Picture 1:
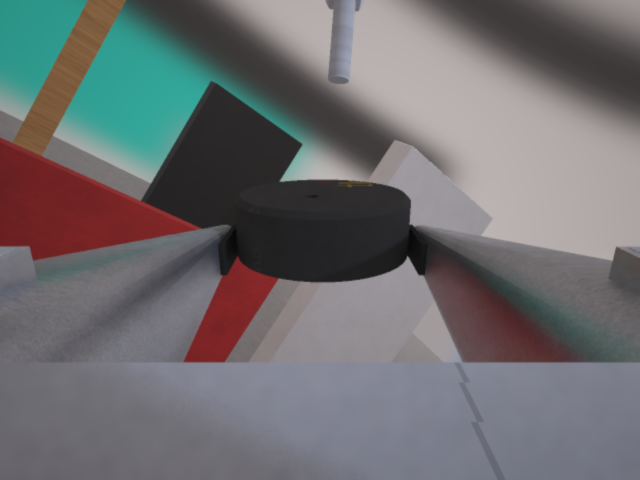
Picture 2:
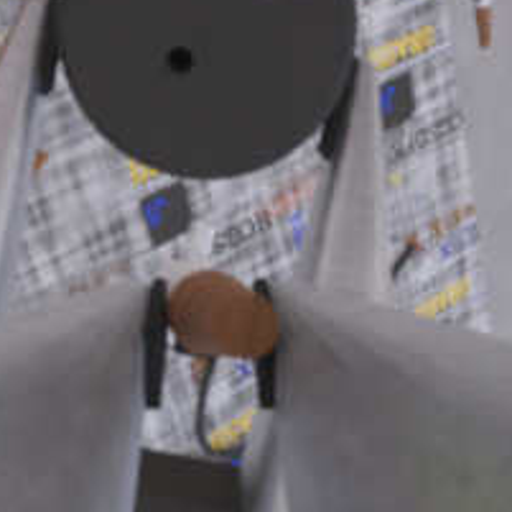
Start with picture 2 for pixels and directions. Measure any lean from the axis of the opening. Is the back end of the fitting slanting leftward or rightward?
It slants rightward.

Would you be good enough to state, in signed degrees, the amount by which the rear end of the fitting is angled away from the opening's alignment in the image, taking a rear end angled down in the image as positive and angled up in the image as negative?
-14.7°

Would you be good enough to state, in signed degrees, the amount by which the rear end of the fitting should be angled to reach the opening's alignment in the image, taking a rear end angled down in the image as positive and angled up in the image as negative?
+14.7°

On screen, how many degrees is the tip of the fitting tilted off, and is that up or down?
14.7°, down

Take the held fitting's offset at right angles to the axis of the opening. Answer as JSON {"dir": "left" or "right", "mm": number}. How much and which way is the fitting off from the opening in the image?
{"dir": "left", "mm": 1}

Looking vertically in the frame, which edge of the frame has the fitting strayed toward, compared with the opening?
The bottom edge

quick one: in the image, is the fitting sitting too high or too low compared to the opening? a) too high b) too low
b

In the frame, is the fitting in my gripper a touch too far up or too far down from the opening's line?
down
